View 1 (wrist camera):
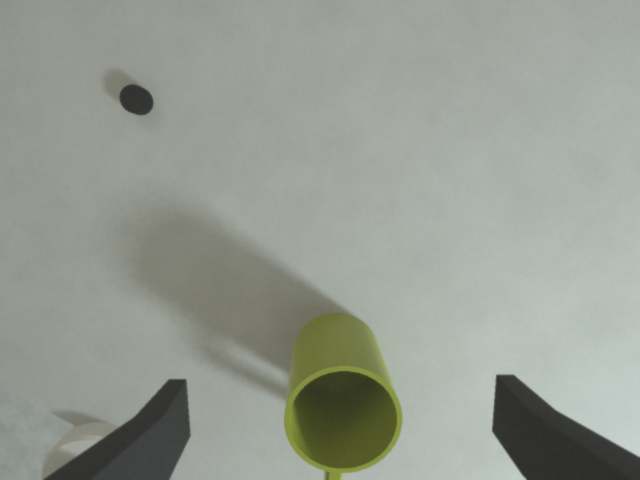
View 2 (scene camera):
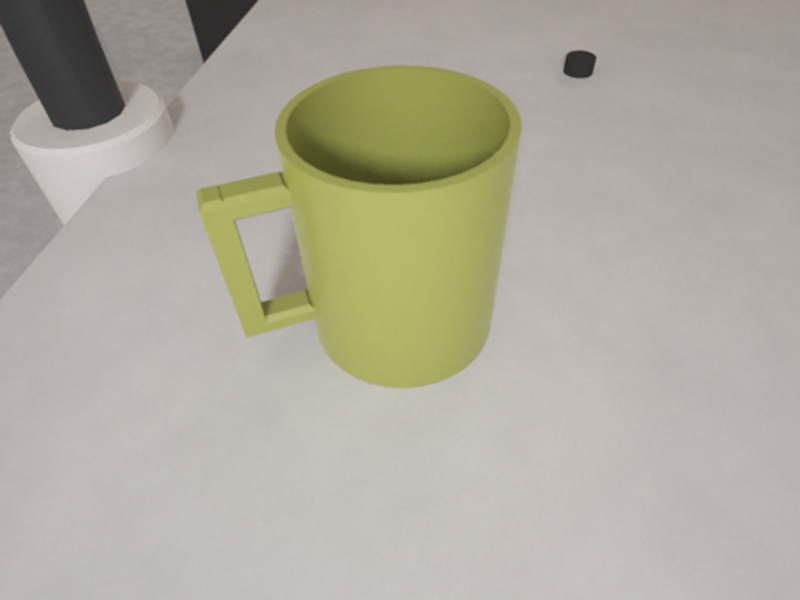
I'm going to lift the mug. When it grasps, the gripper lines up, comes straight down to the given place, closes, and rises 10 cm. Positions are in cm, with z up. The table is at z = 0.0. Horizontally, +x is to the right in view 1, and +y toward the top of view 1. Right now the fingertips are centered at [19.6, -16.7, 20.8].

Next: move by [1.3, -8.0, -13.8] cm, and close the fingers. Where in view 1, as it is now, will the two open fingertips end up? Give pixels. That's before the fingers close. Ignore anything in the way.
[277, 392] and [413, 390]

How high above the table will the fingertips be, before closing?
7.0 cm

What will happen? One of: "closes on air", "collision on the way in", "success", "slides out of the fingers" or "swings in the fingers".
success
